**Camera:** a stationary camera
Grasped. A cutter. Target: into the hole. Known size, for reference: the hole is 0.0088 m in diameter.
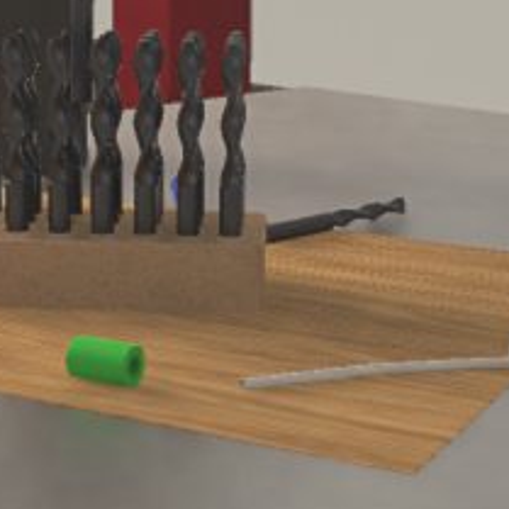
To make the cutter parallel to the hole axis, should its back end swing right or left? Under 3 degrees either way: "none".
none

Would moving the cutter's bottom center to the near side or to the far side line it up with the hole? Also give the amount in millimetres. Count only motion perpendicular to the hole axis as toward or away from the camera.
Unclear from this view: probably between 10.0 mm to the near side and 8.0 mm to the far side. I'd look again from closer, or from another side.
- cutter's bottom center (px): (81, 101)
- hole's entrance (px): (66, 221)
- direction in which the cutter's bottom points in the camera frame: [-0.04, 0.96, 0.29]
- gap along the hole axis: 43.0 mm
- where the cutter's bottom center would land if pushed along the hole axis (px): (83, 218)
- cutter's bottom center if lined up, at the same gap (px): (64, 103)
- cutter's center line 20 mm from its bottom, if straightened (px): (81, 46)
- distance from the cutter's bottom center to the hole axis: 7.8 mm
